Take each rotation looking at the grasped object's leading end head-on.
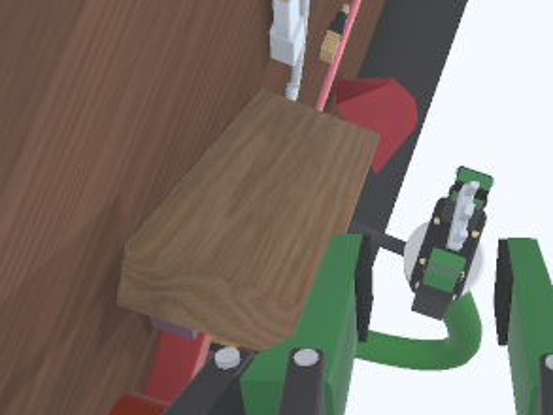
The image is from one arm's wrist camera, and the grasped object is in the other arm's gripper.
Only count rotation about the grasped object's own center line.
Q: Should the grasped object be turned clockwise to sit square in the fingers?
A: yes
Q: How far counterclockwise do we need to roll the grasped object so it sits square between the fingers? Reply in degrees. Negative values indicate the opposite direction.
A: -6
